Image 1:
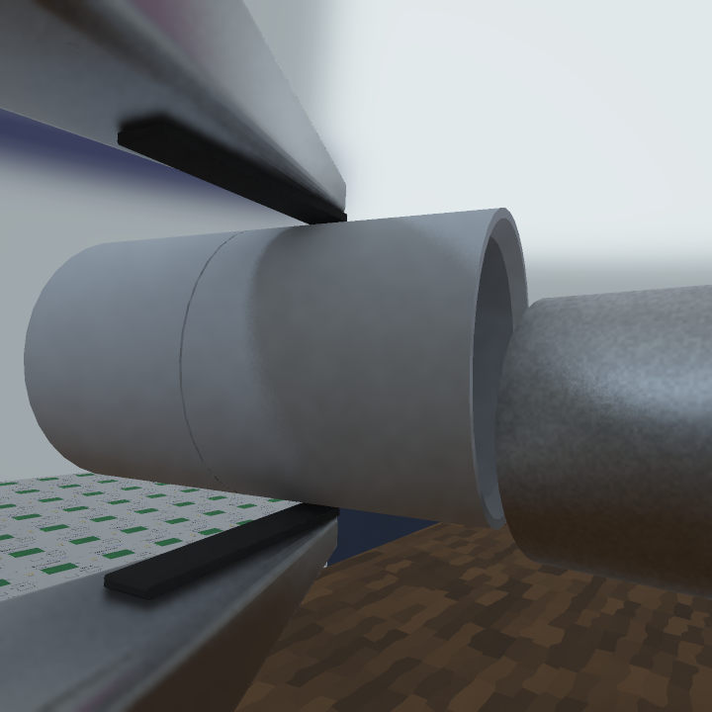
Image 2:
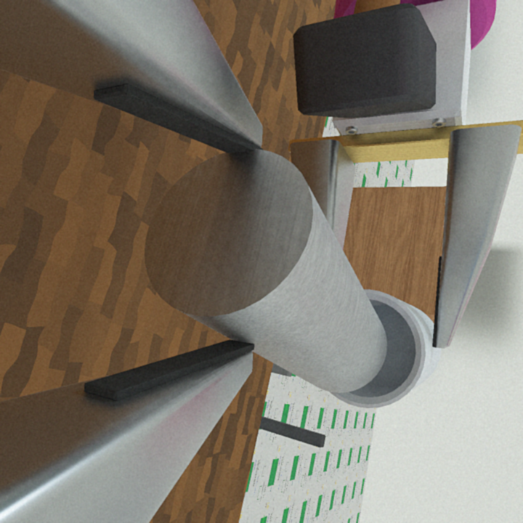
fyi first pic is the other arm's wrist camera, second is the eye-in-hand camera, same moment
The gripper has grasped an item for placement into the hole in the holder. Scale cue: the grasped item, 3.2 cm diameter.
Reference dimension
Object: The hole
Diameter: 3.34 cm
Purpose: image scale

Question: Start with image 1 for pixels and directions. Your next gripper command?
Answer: Tilt the item's rear end 14° away from the viewer, pivoting on its tip. Move the item 0.72 cm toward the top of the picture. Then guide it straight in.
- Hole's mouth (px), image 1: [507, 368]
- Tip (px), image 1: [552, 428]
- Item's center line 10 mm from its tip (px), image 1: [640, 433]
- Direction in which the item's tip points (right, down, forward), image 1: [-0.78, 0.02, 0.63]
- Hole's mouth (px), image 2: [363, 347]
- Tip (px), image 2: [338, 343]
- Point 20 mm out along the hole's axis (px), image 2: [347, 348]
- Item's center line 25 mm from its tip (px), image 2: [318, 323]
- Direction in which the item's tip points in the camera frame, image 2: [0.38, 0.40, 0.84]
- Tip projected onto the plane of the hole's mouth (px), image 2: [343, 343]
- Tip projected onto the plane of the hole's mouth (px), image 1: [505, 425]

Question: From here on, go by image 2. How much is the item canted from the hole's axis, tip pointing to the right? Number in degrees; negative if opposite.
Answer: -3

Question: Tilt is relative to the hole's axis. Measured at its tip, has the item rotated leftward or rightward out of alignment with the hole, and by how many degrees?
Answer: Leftward, 3°

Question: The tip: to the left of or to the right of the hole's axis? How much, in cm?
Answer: 0.71 cm left

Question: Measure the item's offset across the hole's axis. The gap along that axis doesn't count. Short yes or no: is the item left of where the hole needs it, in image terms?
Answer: Yes
